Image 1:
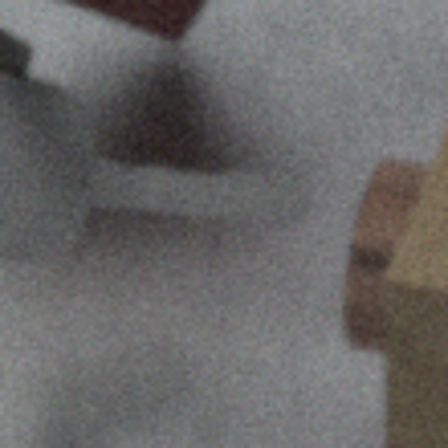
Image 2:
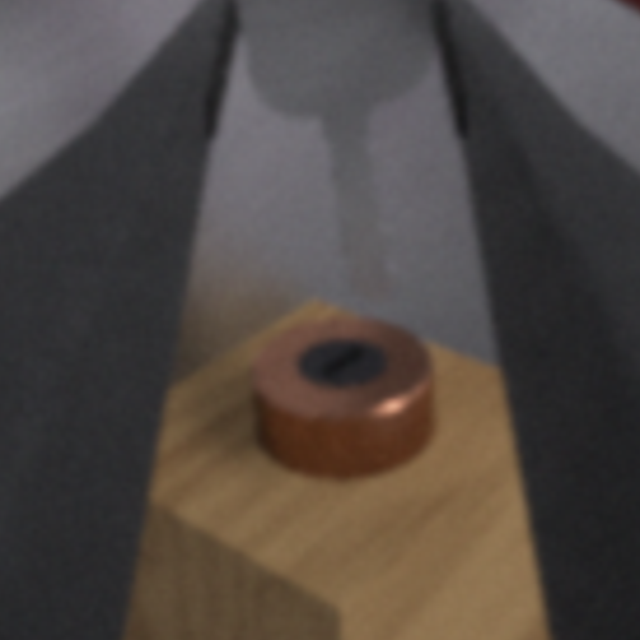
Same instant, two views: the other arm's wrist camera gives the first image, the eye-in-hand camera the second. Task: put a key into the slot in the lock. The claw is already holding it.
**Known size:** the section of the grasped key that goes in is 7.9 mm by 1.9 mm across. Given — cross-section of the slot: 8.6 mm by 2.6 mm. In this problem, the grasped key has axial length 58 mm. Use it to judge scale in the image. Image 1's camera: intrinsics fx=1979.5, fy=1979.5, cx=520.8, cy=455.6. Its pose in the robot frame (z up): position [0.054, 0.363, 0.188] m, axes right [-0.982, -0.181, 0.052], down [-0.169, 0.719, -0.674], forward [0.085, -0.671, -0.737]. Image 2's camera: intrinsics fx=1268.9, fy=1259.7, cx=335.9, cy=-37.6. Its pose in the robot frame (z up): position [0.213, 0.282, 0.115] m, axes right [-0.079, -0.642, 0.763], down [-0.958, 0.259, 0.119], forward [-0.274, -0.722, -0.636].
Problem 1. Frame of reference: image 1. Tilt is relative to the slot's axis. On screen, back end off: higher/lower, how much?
Lower, 5°
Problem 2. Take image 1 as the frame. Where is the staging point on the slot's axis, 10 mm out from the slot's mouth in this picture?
[301, 239]
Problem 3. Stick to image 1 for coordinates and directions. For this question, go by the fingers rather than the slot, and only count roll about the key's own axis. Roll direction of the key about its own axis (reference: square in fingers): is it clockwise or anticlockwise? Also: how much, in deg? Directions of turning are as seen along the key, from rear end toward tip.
Hard to tell from this view: probably between 2 degrees clockwise and 32 degrees anticlockwise. A closer look or another angle would help.
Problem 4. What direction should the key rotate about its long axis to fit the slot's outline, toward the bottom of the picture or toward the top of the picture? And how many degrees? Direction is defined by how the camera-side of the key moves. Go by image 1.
Hard to tell from this view: probably between 53 degrees up and 19 degrees up. A closer look or another angle would help.
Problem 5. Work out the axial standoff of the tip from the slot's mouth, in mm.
10 mm
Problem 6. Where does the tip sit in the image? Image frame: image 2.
[378, 296]
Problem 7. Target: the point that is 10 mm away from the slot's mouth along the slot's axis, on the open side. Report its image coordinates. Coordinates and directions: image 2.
[338, 302]
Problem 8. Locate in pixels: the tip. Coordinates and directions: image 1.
[311, 198]
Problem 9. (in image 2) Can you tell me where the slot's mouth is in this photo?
[342, 362]
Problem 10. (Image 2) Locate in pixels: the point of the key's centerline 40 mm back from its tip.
[342, 54]
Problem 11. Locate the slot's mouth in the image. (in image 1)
[369, 253]
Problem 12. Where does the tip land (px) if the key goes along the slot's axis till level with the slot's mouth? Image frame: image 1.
[379, 211]
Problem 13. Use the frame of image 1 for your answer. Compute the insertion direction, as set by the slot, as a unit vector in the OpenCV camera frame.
[0.97, 0.20, -0.11]
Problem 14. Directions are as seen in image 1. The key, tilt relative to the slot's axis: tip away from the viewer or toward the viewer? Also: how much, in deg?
away, 6 degrees
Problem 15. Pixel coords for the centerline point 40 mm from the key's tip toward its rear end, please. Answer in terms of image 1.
[31, 170]
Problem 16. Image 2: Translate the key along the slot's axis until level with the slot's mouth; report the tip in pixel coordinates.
[381, 356]
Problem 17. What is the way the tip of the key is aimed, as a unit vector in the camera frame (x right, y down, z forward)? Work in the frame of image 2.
[0.14, 0.93, 0.34]
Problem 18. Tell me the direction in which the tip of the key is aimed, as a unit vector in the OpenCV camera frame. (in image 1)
[0.99, 0.10, -0.02]
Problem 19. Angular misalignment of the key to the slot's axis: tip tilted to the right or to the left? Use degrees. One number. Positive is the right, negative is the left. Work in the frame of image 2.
5
